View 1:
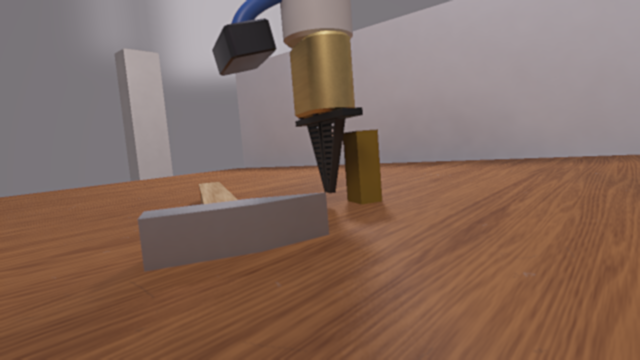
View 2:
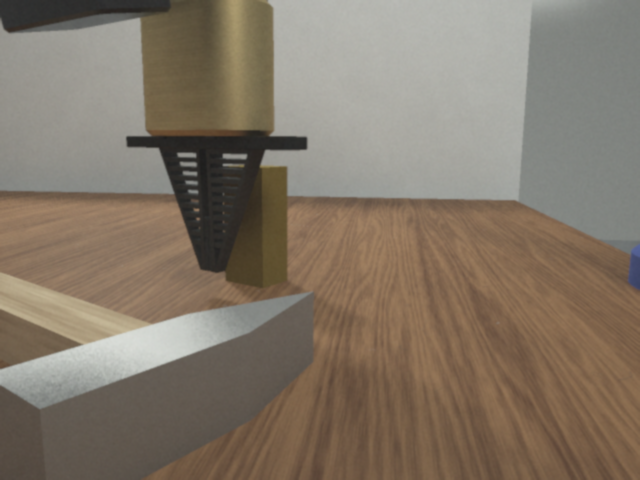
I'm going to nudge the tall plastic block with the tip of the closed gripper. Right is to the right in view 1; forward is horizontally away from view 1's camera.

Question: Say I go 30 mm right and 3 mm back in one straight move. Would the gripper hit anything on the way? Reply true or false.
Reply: true
